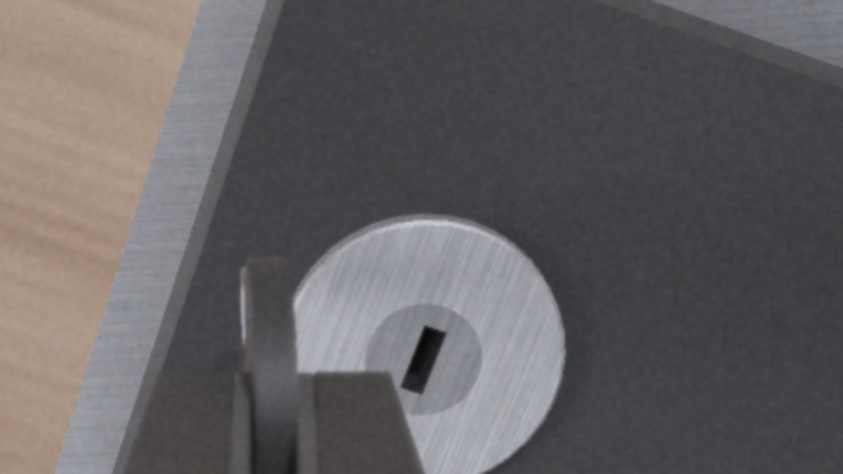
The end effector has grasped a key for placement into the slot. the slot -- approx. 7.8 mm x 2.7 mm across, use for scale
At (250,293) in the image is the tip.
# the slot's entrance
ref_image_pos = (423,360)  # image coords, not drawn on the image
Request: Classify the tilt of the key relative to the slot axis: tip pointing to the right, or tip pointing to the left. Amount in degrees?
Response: Left, 2°
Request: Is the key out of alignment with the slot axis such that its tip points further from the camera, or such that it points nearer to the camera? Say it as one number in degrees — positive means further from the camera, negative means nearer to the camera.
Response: 1
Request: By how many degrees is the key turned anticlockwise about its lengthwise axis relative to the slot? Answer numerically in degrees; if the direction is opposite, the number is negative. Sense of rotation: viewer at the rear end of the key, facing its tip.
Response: 19
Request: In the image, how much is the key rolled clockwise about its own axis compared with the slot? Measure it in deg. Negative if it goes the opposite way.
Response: -19
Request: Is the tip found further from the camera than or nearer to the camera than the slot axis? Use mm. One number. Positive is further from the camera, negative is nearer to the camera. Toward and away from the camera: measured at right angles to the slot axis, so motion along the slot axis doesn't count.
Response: -12.6
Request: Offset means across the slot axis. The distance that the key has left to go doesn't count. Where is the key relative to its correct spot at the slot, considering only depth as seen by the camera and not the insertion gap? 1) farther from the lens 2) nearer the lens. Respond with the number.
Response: 2
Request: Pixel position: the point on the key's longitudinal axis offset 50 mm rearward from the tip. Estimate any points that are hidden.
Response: (271,463)
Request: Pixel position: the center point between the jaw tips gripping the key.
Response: (273,454)
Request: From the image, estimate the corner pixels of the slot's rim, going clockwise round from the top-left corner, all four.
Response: (424,324), (447,332), (422,394), (399,387)
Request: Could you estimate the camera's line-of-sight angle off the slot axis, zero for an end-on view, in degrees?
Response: 20°
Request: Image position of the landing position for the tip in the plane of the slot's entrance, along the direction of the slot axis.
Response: (250,276)
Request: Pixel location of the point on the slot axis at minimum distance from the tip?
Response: (428,379)
